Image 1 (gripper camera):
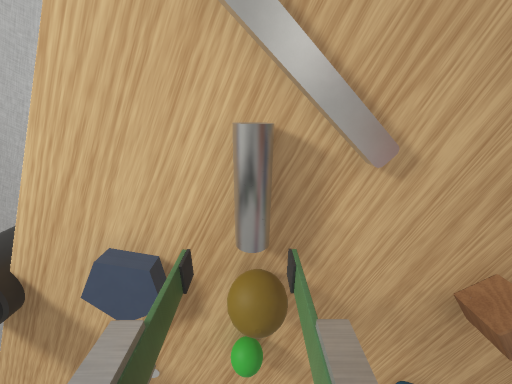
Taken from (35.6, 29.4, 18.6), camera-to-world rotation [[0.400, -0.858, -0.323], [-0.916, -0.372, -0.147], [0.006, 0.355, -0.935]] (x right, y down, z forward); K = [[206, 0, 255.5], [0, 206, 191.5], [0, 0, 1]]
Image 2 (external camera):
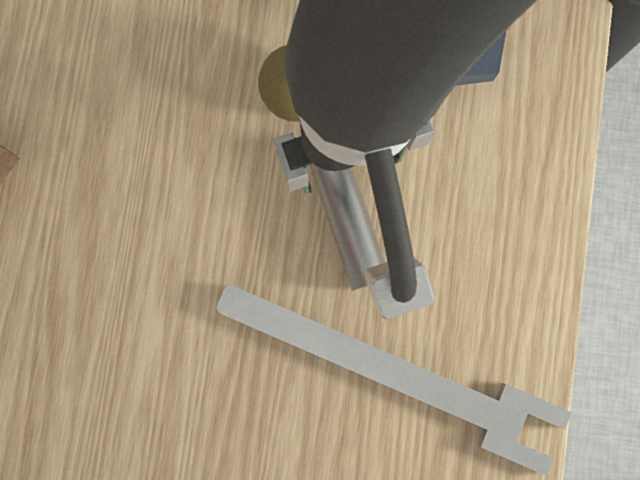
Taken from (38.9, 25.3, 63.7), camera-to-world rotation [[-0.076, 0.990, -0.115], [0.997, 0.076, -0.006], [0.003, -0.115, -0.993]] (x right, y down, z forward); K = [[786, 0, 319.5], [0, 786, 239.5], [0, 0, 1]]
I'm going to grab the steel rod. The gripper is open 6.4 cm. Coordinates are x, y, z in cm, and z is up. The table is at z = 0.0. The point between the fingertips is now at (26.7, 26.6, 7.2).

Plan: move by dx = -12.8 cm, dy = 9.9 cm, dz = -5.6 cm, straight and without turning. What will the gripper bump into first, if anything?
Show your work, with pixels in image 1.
Path of the gripper's tip: (239, 261) to (110, 286)
Height above the table: 7.2 cm to 1.7 cm
After 15.5 cm, a finger hits the pentagonal block at (149, 277).
Answer: The pentagonal block
